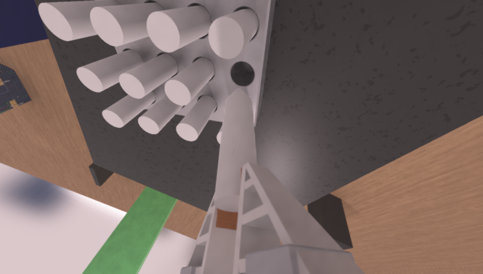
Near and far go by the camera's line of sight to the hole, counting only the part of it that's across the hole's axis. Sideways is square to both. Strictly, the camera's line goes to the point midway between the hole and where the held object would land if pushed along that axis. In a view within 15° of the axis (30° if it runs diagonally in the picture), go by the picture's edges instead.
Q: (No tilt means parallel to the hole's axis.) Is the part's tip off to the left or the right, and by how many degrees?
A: The left, 14°
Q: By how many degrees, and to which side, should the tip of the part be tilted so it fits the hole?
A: 14° to the right
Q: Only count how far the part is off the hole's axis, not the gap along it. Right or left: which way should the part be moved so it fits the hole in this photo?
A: left
